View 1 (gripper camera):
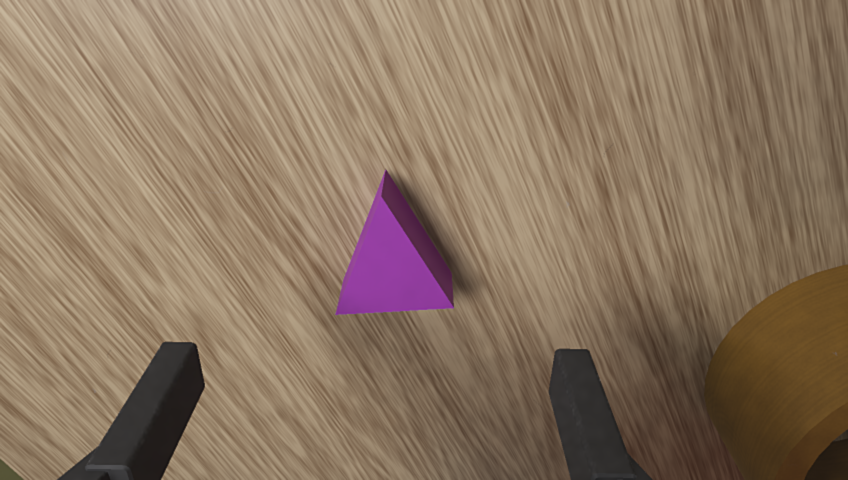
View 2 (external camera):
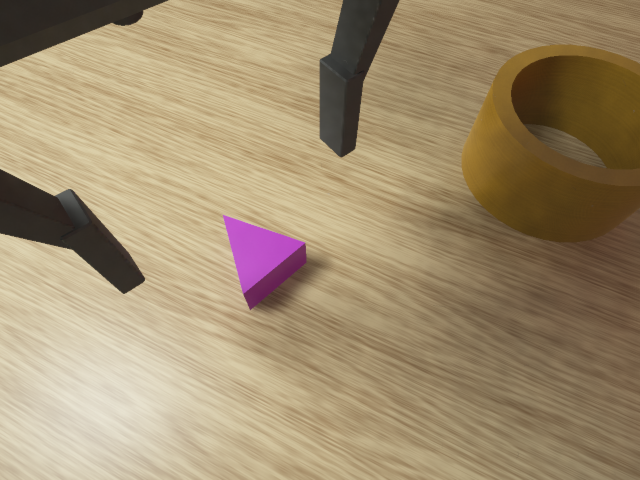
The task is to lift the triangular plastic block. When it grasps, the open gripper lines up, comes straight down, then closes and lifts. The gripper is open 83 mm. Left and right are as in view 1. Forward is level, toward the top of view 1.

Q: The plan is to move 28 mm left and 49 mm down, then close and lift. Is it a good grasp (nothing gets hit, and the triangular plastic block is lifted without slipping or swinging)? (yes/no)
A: no

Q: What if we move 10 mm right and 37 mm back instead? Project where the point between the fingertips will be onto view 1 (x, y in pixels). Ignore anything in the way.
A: (417, 475)
